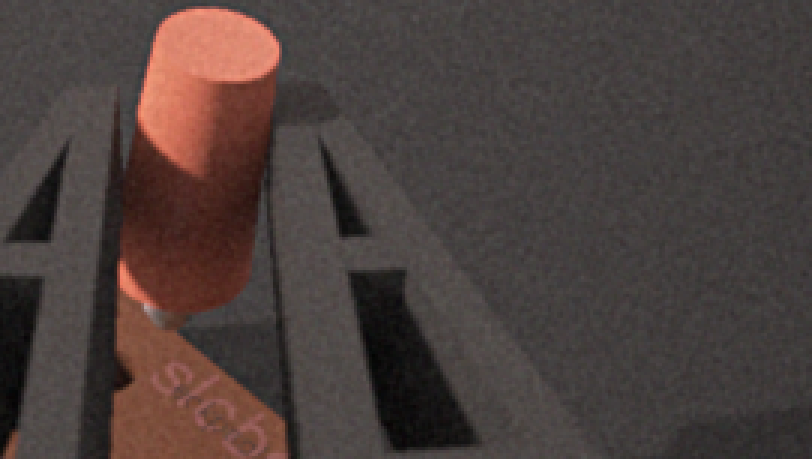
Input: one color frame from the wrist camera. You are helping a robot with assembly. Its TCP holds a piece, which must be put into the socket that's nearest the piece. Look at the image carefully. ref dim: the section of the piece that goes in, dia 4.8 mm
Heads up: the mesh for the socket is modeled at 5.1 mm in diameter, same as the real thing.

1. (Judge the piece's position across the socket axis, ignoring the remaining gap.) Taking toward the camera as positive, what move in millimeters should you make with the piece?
3.4 mm
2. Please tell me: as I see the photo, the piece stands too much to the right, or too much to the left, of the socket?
Too much to the right
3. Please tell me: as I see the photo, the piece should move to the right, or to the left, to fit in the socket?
To the left
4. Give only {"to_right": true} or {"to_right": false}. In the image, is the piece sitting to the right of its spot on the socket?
{"to_right": true}
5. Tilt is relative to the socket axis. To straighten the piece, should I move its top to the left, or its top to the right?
Top to the left
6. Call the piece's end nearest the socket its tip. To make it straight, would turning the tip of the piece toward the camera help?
Yes
